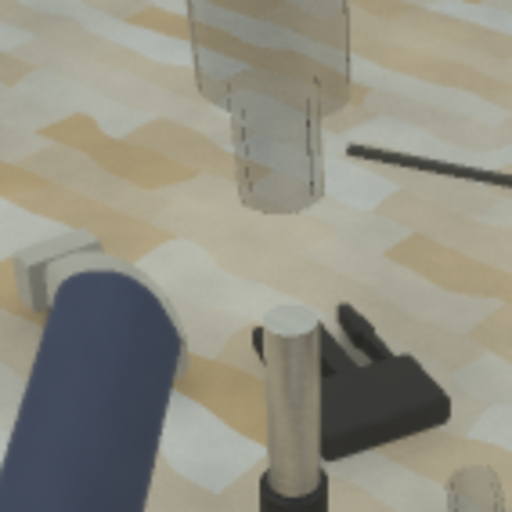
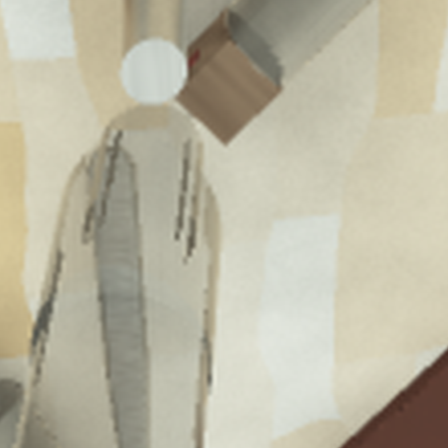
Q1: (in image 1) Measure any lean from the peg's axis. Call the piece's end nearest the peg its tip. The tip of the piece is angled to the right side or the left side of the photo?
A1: It is angled to the right side.
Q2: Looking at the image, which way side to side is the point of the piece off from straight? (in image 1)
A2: Right
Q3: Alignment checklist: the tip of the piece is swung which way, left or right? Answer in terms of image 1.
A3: right
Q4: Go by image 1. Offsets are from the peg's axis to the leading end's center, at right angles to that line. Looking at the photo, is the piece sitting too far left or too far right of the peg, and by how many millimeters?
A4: Too far left, 0.9 mm
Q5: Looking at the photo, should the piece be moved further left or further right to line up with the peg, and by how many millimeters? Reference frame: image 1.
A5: Further right, 0.9 mm
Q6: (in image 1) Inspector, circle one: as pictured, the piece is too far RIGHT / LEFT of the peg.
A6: Left
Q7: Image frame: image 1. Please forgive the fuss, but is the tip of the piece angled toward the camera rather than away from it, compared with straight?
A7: No
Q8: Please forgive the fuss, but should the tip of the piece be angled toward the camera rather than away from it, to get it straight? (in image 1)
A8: Yes
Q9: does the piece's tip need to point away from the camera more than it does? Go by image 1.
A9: no
